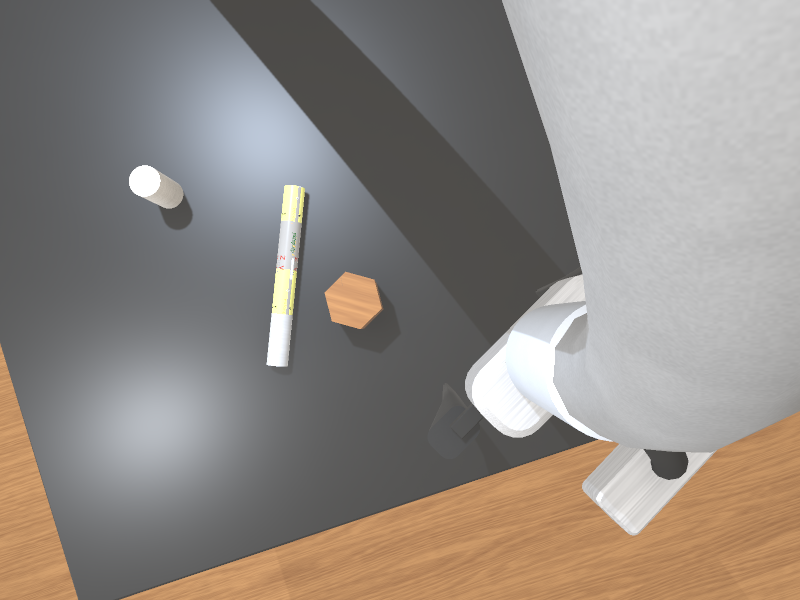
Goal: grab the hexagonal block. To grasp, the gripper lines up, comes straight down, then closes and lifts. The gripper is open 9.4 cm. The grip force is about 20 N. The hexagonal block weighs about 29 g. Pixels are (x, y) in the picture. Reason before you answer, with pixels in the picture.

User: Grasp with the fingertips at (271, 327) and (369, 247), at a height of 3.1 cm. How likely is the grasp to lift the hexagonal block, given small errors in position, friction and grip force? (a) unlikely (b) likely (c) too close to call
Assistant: Way in: clear.
The fingers overlap it by 0.9 cm from their tips.
They only catch its edge, so the first finger pushes it aside.
Answer: a
